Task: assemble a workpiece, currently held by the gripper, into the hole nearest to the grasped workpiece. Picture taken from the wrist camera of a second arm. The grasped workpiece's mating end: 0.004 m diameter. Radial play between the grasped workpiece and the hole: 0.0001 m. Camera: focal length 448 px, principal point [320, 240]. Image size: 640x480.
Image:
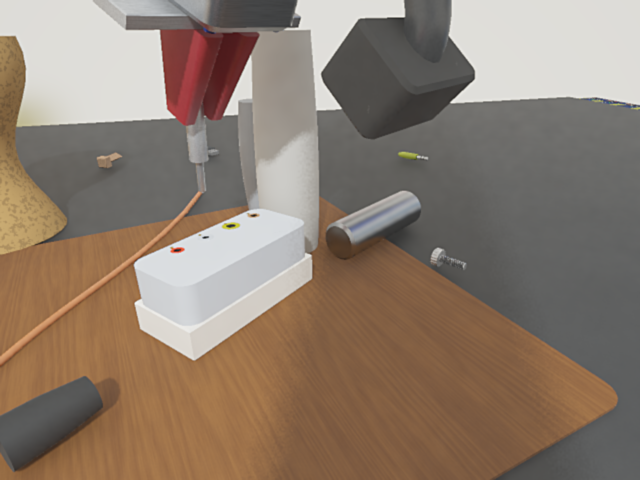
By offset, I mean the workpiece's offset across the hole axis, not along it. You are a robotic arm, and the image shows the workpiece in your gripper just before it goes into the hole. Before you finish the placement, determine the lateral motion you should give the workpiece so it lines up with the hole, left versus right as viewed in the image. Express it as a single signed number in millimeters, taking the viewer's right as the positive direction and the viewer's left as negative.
-2 mm

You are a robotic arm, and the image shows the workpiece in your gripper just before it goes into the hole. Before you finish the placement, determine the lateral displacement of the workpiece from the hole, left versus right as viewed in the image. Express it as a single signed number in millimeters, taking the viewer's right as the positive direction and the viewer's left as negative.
+2 mm

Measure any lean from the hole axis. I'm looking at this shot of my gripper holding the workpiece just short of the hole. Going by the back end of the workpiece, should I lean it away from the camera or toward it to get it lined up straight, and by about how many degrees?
Away from the camera, 4°

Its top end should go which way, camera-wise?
Away from the camera.

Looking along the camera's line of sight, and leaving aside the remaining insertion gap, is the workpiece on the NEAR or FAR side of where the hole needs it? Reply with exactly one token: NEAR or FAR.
FAR

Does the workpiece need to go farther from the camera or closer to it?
Closer to the camera, by 2 mm.

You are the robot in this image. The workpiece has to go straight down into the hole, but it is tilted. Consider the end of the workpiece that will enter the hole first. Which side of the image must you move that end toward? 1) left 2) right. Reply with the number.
2
